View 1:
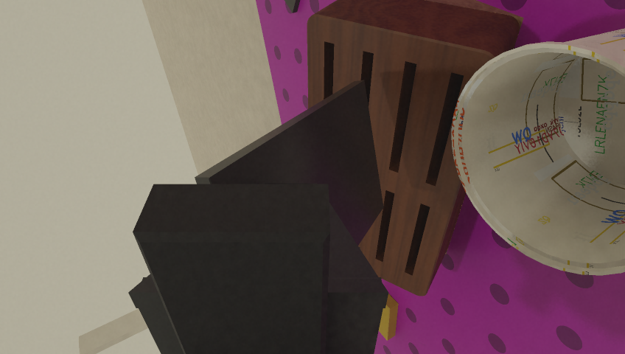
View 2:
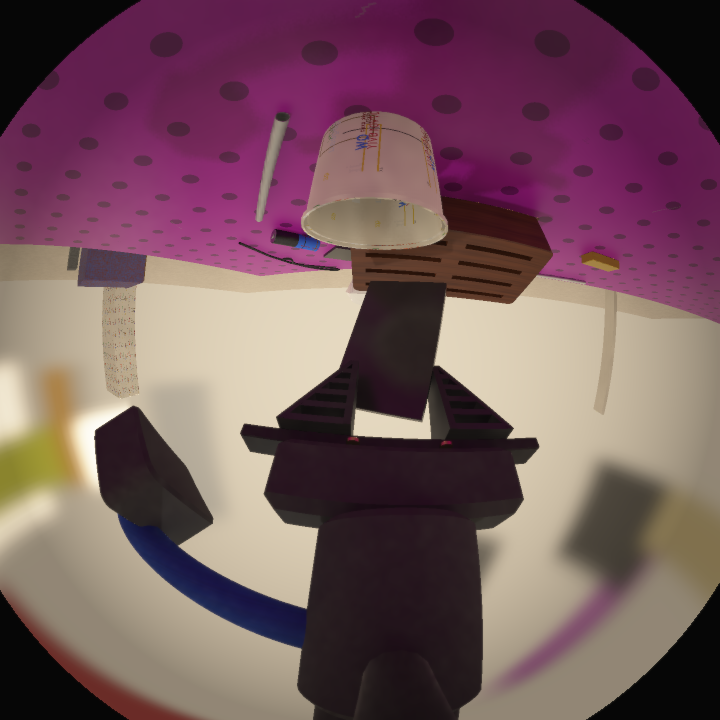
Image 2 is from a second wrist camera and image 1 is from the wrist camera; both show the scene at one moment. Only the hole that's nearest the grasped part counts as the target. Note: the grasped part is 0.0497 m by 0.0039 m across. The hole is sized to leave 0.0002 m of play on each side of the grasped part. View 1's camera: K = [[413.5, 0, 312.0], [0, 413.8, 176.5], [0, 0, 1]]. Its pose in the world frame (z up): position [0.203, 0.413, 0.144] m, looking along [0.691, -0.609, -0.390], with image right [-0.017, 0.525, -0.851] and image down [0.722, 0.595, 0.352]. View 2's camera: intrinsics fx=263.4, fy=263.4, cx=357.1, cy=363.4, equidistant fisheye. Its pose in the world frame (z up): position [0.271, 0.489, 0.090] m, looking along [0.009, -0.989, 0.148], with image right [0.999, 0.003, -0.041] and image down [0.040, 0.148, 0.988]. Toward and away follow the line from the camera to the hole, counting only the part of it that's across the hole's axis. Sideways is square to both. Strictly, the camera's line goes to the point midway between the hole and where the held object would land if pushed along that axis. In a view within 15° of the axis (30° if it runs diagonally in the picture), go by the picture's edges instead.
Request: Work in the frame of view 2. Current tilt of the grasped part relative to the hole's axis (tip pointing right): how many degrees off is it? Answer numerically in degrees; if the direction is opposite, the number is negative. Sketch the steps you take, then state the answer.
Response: Tip at (407, 283)
50 mm back along its center line: (389, 351)
If it were straight, that would be at (409, 357)
The difference has a component of 19.8 px left
At about 1.84 px/mm, that's 19.8 / 1.84 = 10.8 mm
Its back end leans asin(10.8 / 50) = 12° that way, so its tip points right
So: 12
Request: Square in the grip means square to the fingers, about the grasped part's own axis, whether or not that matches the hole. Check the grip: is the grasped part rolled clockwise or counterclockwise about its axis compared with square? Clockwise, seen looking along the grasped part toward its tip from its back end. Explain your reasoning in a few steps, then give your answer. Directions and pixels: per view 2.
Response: Across its tip, its midline runs from (371, 282) to (446, 284)
Square in the fingers, that would run from (369, 274) to (445, 293)
So it's rolled about 19° counterclockwise
So: counterclockwise
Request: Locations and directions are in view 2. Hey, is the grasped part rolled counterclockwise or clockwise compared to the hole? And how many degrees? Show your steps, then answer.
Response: Across its tip, its midline runs from (371, 282) to (446, 284)
Matched to the hole, that would run from (369, 274) to (445, 293)
So it's rolled about 19° counterclockwise
So: 19 degrees counterclockwise
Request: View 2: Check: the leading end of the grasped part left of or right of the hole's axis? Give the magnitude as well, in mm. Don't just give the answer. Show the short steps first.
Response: Tip at (407, 283), hole at (404, 257)
Gap along the axis ≈ 18.0 mm
Pushed straight in, it lands at (406, 261)
Its miss has a component of 2.2 px right
Scale that way ≈ 1.51 px/mm
Offset = 2.2 / 1.51 = 1.5 mm
So: 1.5 mm right
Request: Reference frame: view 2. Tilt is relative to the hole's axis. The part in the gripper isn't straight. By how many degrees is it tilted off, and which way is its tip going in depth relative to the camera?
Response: 7°, tip away from the camera
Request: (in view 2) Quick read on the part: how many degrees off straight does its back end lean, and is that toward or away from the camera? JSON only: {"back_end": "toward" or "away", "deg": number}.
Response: {"back_end": "toward", "deg": 7}
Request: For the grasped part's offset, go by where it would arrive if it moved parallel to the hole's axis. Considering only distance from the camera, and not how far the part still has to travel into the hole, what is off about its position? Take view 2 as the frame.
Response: It is too far from the camera
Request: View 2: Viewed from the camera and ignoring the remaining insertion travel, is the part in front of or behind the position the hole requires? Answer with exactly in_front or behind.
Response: behind
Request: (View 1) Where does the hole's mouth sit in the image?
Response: (401, 122)
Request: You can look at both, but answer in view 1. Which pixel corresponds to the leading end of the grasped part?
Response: (369, 147)
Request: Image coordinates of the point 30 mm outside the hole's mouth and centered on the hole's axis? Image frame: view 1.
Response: (367, 164)
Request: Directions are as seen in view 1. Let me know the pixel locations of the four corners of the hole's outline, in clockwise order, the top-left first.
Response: (405, 61), (416, 64), (398, 172), (388, 169)
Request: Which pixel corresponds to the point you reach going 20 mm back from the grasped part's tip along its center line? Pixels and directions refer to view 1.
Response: (349, 168)
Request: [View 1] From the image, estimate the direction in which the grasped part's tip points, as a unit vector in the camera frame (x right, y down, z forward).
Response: [0.44, -0.40, 0.80]
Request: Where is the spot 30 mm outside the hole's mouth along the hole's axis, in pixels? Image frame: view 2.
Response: (405, 294)
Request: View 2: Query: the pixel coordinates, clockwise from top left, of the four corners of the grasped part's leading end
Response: (370, 280), (446, 282), (447, 286), (372, 284)
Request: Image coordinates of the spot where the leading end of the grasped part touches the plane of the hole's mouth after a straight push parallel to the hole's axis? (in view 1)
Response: (389, 123)
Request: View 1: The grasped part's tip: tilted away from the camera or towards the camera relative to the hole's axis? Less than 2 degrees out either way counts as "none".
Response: away
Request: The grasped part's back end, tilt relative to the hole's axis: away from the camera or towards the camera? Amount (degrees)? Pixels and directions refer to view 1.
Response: 14 degrees towards
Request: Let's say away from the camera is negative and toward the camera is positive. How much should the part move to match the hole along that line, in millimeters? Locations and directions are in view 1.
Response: +4.1 mm
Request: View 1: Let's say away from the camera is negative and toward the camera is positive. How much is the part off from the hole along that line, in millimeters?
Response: -4.1 mm
